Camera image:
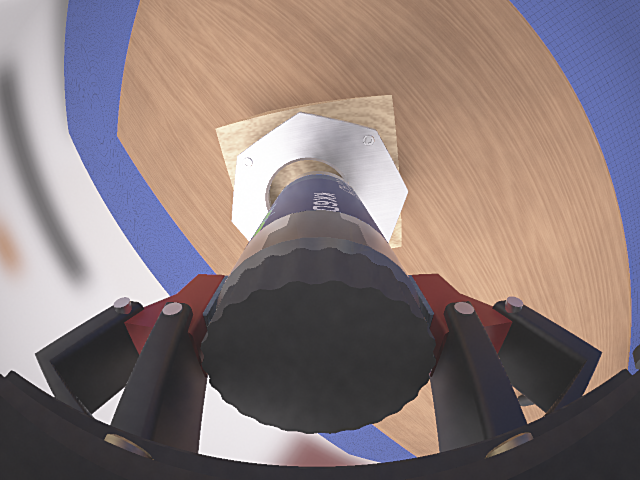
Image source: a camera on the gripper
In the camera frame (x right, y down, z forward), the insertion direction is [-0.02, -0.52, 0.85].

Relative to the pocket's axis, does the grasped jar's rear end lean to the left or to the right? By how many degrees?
1° left

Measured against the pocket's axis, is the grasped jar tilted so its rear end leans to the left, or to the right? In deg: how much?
1° left

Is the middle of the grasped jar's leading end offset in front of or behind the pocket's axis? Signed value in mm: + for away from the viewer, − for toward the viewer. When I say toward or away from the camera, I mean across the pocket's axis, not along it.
+1.1

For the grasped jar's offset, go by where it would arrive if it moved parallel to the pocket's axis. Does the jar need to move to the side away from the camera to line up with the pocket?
No

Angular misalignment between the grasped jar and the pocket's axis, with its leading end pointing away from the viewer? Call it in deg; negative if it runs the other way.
+10

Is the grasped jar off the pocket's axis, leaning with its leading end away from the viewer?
Yes

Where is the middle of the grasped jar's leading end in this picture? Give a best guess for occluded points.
(318, 211)

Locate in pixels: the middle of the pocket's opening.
(308, 200)

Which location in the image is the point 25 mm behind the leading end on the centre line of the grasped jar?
(318, 225)

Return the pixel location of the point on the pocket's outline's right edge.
(348, 200)

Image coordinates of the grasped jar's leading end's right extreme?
(356, 212)

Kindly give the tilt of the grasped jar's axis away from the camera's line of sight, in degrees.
16

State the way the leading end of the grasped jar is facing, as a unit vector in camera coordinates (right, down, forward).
[-0.01, -0.37, 0.93]

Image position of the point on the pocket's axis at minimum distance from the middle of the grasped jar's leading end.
(307, 210)

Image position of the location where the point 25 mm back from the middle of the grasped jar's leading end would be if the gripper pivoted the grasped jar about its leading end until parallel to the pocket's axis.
(318, 233)

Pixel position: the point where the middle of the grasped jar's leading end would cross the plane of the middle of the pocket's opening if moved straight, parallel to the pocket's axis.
(317, 201)
